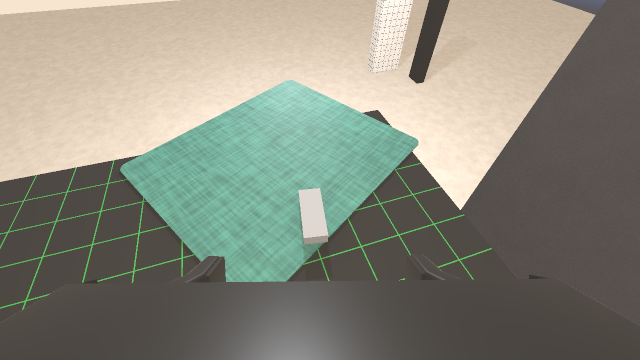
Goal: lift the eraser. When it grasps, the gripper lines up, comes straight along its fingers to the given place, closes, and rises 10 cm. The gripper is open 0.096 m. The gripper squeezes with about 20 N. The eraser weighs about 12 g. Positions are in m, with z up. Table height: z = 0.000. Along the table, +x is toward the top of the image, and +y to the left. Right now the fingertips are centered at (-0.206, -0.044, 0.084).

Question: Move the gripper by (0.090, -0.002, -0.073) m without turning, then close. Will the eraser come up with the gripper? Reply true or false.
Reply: true
